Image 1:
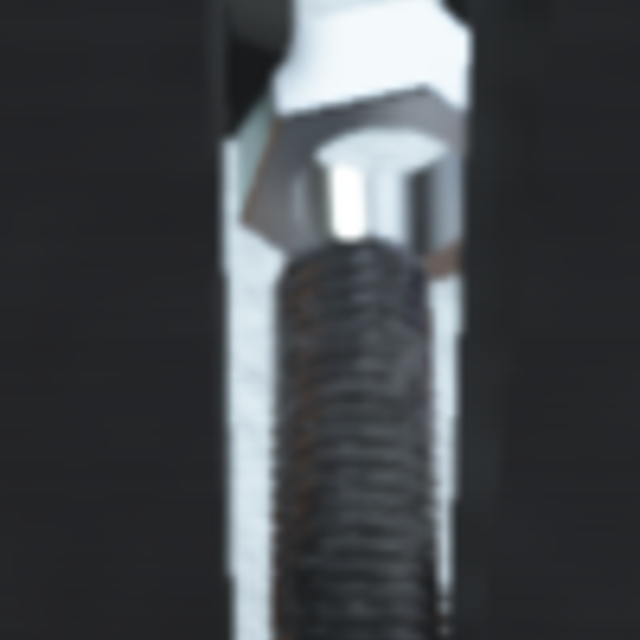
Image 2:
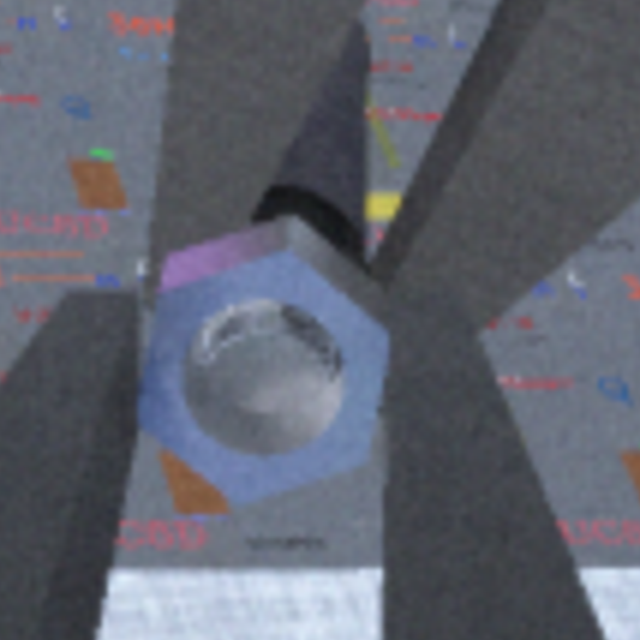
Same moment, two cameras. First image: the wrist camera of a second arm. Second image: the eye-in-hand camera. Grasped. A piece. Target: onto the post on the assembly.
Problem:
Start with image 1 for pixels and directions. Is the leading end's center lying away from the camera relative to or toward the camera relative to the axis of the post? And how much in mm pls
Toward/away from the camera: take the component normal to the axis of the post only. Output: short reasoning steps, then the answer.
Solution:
Image 1: leading end at [383, 199], post at [352, 282]
Image 2: leading end at [268, 337], post at [263, 396]
Let g be the gap along the axis, d the offset away from image 1's camera, and s the offset to the right in image 1
s ≈ 1.6 mm
In image 1 it looks 4.1 mm out along the axis: 0.74 g - 0.67 d = 4.1
In image 2 it looks -3.3 mm out along the axis: 0.26 g + 0.89 d - 0.36 s = -3.3
Solving: g = 2.2 mm, d = -3.7 mm
Answer: Toward, 3.7 mm
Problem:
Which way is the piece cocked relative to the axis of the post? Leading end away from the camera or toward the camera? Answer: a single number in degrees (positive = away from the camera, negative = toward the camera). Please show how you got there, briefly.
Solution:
Leading end at [383, 199]
10 mm back along its center line: [376, 69]
If it were straight, that would be at [381, 57]
The difference has a component of 11.1 px away from the camera
At about 14.11 px/mm, that's 11.1 / 14.11 = 0.8 mm
Its rear end leans asin(0.8 / 10) = 5° that way, so its leading end points toward the camera
Answer: -5
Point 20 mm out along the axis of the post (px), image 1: [350, 6]
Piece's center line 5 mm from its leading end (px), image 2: [264, 367]
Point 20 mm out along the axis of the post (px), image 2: [251, 500]
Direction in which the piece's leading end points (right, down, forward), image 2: [0.00, -0.18, 0.98]
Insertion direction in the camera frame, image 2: [-0.01, -0.10, 0.99]
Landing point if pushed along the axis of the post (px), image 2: [269, 327]
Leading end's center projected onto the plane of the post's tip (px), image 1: [384, 231]
